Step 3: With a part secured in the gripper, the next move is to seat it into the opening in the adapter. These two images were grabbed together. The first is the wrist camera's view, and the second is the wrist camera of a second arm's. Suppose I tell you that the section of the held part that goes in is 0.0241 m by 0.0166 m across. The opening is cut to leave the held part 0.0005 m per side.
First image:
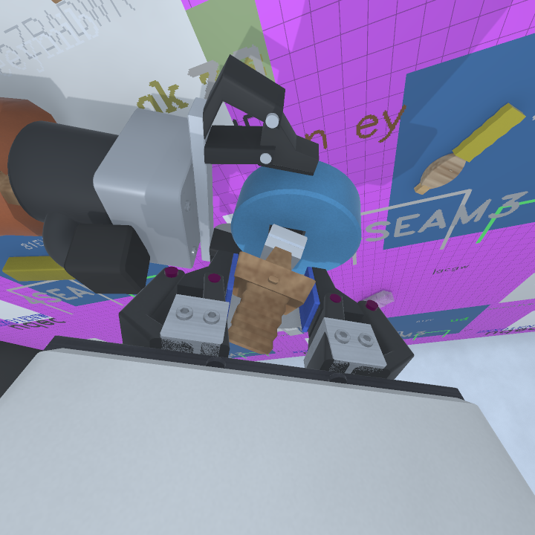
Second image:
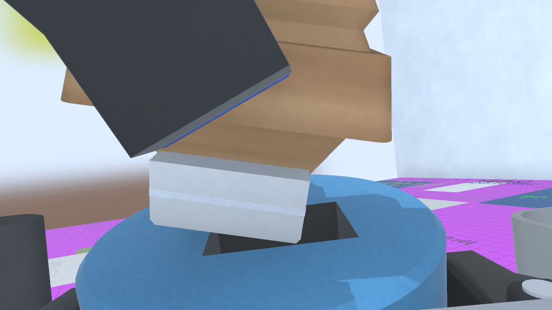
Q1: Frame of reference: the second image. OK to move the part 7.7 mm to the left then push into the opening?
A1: Not yet. That move goes the wrong way. Swing the part's back end 11.6 degrees to the left and 10.6 degrees away from the viewer, pivoting on its tip. Turn it 6.2 degrees anticlockwise, as seen from its back end. Shift the part 7.7 mm to the right. Then guide it straight in.

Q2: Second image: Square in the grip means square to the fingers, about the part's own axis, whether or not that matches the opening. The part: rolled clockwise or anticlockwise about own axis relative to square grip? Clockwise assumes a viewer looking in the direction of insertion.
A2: anticlockwise

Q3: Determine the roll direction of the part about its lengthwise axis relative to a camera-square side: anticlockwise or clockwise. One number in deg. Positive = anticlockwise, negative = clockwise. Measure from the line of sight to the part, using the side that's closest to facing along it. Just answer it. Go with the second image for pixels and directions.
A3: -7.7
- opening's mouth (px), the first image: [283, 243]
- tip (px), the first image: [285, 240]
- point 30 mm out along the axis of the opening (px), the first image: [275, 295]
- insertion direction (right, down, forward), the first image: [0.16, -0.84, 0.53]
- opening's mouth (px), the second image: [278, 225]
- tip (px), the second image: [233, 209]
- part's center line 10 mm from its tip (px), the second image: [237, 158]
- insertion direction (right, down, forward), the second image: [0.11, 0.97, 0.20]
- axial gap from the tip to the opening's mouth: 3.9 mm
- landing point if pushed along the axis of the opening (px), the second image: [236, 230]
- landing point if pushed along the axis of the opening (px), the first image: [286, 234]

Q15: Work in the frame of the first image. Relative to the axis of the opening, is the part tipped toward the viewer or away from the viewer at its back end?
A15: away

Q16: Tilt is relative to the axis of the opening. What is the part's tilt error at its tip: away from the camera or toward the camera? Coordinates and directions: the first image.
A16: The tip is off by 11.9° toward the camera.
